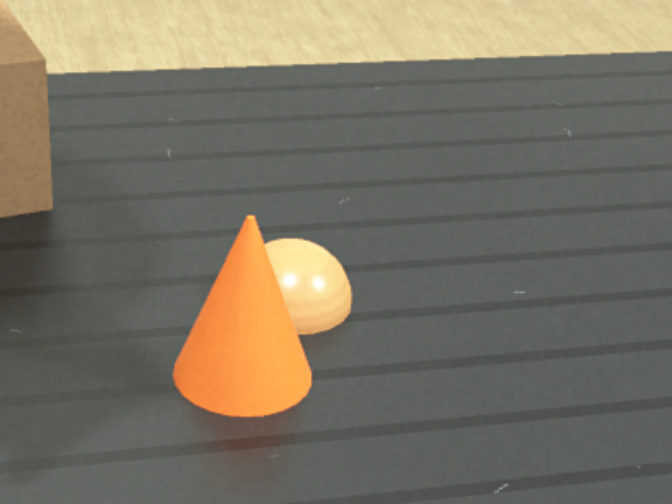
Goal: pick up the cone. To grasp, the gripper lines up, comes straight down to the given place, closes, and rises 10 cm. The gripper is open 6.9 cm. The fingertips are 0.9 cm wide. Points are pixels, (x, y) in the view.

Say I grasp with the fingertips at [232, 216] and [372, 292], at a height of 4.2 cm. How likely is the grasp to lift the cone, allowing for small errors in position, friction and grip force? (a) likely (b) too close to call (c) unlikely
c
